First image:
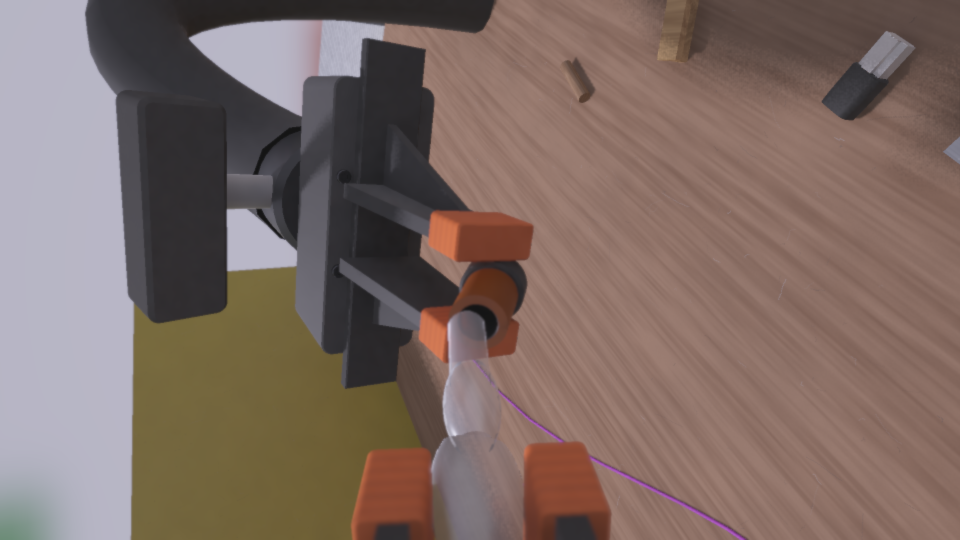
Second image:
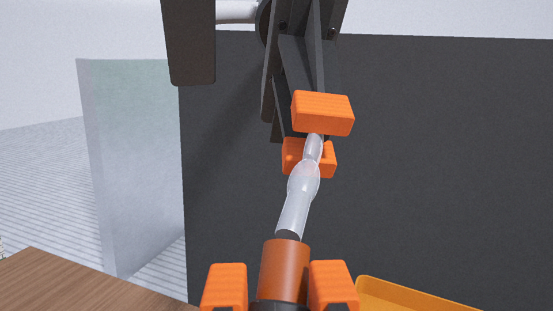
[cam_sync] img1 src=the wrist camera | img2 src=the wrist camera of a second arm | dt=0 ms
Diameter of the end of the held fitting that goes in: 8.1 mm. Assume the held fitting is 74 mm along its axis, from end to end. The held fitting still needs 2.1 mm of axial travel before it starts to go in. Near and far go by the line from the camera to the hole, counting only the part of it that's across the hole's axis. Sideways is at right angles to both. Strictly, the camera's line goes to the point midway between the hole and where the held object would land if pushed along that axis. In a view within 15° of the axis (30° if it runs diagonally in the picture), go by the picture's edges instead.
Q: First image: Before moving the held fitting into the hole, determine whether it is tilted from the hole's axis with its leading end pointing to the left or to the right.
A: left
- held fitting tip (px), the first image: (466, 325)
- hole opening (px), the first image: (477, 322)
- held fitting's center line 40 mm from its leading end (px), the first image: (477, 478)
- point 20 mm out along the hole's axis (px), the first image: (456, 370)
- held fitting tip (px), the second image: (287, 237)
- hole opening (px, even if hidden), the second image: (286, 246)
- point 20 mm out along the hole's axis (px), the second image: (292, 187)
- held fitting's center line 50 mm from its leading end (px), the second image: (316, 139)
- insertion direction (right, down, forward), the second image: [-0.12, 0.83, -0.54]
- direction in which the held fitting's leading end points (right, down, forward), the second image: [-0.26, 0.62, -0.74]
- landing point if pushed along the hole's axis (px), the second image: (286, 244)
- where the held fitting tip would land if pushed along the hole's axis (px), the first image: (468, 320)
